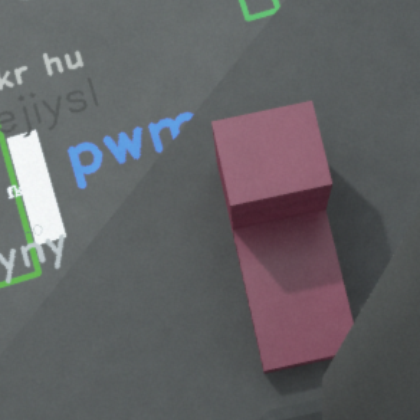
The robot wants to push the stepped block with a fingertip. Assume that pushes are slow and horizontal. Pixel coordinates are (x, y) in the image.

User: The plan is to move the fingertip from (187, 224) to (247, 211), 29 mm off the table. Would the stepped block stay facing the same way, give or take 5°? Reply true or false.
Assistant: true
